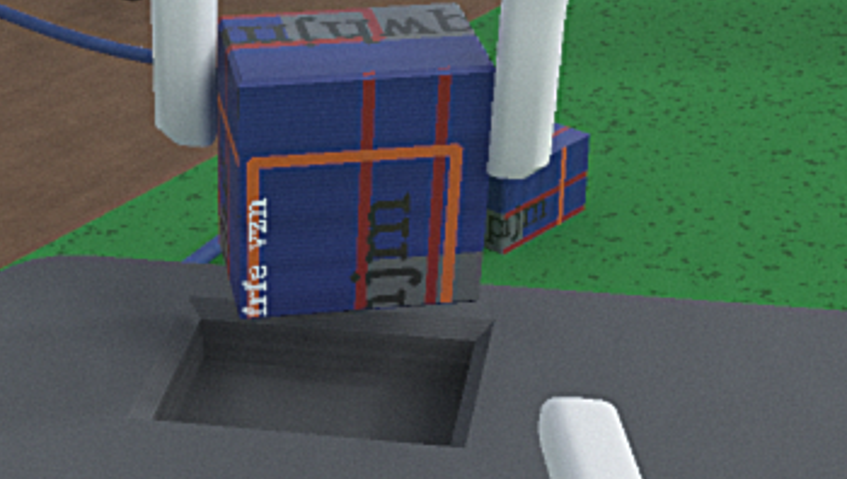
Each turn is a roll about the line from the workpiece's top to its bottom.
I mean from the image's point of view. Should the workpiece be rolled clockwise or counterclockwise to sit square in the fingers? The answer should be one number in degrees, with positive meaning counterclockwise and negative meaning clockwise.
-20.9
